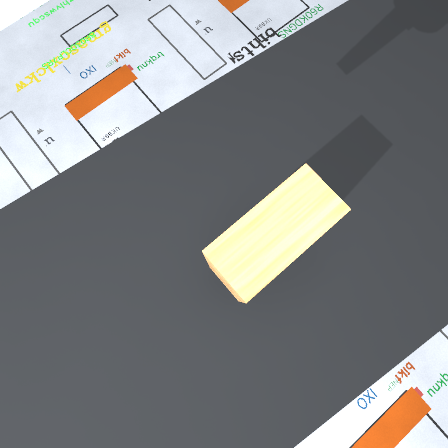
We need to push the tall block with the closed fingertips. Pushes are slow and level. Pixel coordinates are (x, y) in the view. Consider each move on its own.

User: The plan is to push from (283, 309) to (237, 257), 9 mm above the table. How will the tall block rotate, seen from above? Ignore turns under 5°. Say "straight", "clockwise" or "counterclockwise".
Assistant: clockwise

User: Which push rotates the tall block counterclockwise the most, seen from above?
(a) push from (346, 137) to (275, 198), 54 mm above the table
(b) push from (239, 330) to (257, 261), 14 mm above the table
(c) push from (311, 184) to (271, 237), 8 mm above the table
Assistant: (a)
